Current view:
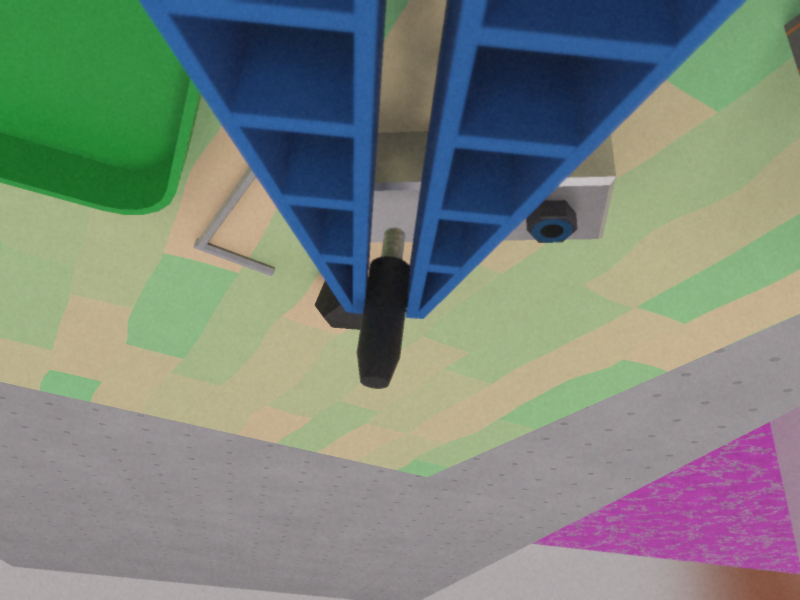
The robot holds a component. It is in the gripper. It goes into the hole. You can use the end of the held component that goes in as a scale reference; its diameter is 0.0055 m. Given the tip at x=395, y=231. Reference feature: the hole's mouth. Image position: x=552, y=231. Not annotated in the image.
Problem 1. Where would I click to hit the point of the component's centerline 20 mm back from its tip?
x=386, y=298
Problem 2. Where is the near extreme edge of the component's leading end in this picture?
x=394, y=227
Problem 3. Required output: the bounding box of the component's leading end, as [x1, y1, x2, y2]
[387, 227, 402, 236]
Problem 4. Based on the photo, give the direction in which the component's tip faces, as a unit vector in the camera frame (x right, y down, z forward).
[0.11, -0.86, 0.51]
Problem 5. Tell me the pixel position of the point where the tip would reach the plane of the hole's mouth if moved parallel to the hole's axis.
x=396, y=213
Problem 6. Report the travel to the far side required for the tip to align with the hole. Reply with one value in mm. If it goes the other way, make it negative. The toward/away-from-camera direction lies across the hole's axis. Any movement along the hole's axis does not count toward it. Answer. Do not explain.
8
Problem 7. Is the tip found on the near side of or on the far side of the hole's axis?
near side
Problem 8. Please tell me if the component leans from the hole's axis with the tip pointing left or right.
right
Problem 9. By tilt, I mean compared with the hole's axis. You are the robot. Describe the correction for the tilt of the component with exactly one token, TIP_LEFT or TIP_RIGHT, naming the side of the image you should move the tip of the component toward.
TIP_LEFT
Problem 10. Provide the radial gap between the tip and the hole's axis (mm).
41
